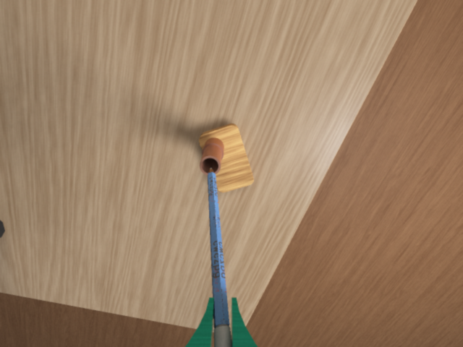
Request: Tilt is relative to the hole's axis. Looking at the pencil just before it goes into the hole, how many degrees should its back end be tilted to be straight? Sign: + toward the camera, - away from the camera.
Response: +13°
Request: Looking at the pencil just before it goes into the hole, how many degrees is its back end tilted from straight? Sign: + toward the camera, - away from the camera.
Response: -13°
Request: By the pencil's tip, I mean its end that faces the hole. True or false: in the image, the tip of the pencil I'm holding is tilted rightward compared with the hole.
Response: False
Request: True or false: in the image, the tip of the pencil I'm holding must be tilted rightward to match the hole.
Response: True
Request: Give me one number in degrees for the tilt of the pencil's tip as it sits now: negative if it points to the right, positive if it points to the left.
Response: +9°
